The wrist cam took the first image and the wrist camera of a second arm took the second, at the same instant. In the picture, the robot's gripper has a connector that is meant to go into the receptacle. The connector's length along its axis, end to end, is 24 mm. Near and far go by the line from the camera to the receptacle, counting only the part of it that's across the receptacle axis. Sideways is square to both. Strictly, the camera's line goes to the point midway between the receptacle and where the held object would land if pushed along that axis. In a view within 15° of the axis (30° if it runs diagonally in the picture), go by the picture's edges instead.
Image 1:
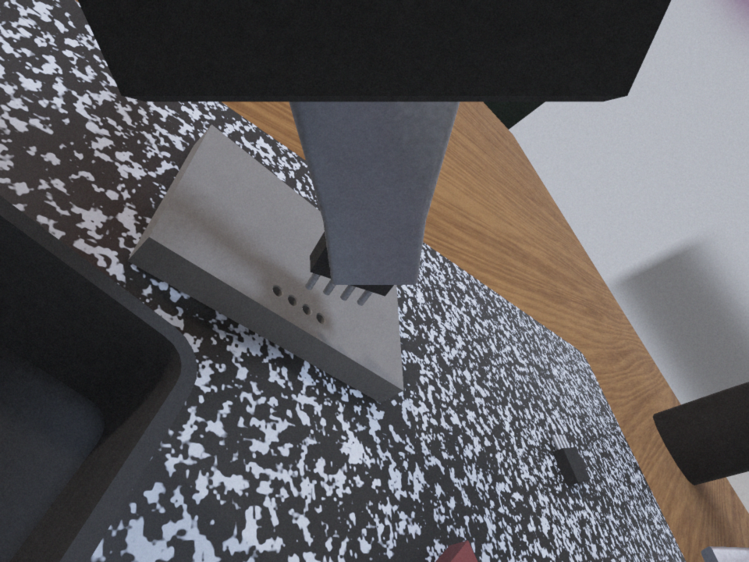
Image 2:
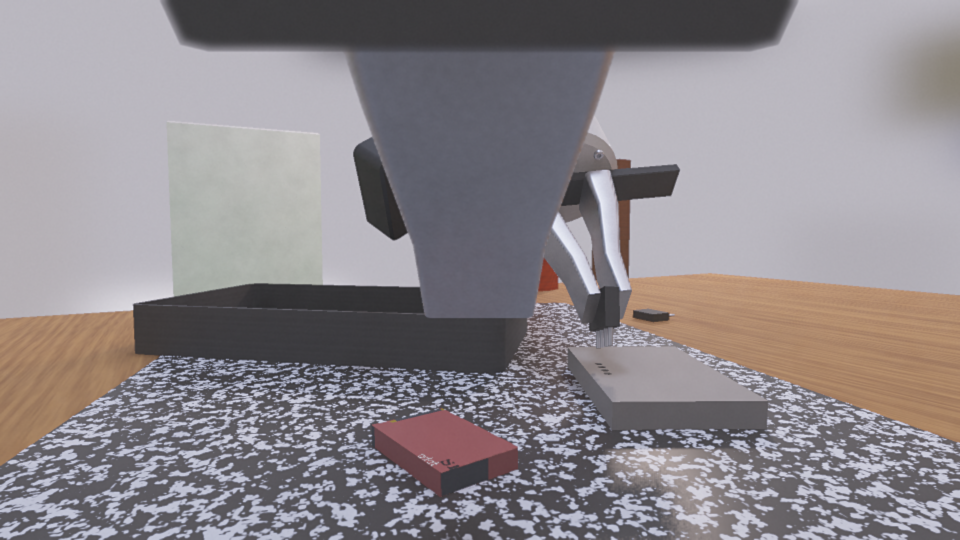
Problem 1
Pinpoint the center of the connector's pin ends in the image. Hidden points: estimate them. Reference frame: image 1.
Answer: (335, 295)
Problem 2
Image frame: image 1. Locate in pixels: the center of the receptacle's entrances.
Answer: (300, 305)
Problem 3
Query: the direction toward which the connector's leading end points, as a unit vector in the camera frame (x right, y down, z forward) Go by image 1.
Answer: [-0.50, 0.66, 0.57]
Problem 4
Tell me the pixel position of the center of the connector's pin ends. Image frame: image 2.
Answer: (604, 347)
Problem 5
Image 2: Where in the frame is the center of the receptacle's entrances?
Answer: (603, 368)
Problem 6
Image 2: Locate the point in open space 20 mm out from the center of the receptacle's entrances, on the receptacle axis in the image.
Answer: (603, 321)
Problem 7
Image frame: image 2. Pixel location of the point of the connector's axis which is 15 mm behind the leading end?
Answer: (603, 311)
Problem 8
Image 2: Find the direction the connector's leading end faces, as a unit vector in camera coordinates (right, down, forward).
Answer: [-0.04, 0.97, -0.23]
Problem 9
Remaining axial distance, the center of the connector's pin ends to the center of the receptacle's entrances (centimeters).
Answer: 1.01 cm
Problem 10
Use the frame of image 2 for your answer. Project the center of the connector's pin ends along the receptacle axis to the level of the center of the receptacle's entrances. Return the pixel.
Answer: (603, 370)
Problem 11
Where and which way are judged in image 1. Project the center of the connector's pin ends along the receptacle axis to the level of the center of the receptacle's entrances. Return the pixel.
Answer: (309, 312)
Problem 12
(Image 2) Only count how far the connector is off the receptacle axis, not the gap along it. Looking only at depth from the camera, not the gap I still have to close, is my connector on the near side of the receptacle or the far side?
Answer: It's on the near side.
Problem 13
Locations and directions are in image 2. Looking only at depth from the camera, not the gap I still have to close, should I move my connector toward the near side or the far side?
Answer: Toward the far side.
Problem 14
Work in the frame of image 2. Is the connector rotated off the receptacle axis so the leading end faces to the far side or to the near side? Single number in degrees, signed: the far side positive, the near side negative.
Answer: -17.1
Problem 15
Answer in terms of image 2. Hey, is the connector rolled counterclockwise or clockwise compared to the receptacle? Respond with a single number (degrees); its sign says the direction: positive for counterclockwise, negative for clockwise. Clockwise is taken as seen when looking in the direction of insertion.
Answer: +4.6
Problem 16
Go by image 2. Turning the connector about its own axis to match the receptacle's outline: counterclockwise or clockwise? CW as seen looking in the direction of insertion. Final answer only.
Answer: Clockwise
